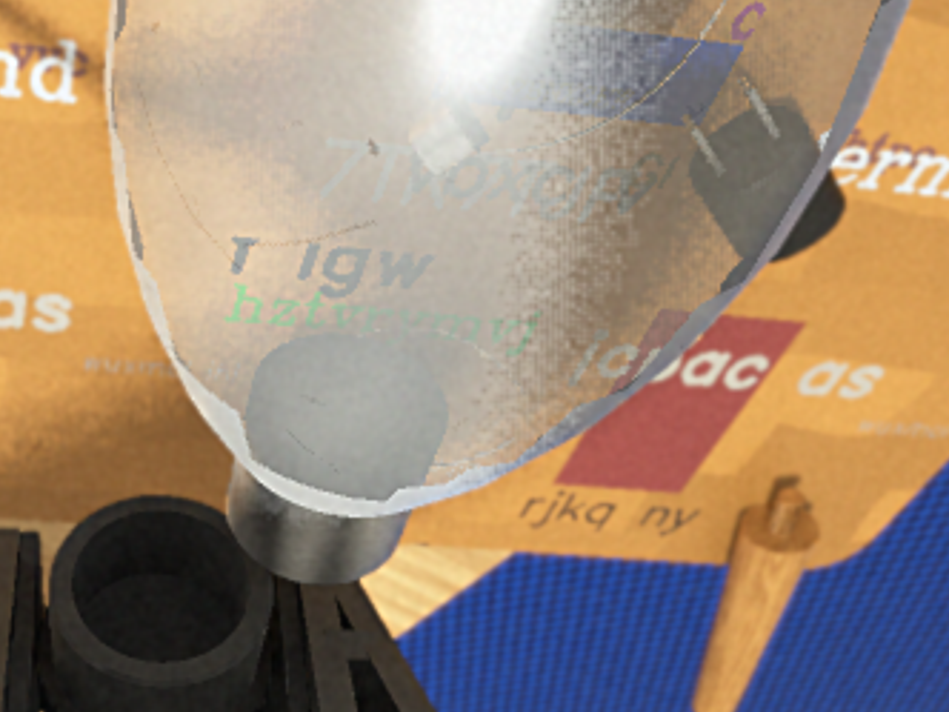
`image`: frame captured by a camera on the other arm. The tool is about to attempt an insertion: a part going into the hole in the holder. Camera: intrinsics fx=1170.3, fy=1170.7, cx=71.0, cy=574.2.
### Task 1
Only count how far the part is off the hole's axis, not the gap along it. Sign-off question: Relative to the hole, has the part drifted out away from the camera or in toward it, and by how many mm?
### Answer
Out away from the camera, 6.3 mm
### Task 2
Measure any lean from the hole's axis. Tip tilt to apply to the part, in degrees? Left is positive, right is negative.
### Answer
-2°
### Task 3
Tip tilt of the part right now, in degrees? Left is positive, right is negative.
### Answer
+2°
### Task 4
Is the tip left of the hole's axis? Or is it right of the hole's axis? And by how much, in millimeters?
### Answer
10.8 mm right
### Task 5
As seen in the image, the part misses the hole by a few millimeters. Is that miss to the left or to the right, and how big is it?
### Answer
To the right, 10.8 mm
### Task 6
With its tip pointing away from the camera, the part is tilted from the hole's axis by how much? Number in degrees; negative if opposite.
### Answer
-7
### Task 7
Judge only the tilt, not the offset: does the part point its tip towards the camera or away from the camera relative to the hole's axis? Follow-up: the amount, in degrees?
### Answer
7 degrees towards
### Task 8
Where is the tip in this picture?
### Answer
(311, 519)
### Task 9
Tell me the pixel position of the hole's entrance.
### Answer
(160, 583)
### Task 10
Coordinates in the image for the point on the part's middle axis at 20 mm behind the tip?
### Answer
(374, 321)
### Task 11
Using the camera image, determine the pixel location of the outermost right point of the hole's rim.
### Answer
(248, 599)
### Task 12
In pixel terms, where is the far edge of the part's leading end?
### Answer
(319, 460)
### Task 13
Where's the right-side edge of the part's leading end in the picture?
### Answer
(394, 535)
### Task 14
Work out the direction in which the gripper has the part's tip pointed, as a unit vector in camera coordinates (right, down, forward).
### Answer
[-0.04, 0.61, 0.79]
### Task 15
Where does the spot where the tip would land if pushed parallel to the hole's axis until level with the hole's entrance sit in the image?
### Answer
(304, 543)
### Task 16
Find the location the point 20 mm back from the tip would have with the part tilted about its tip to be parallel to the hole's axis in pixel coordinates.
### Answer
(359, 344)
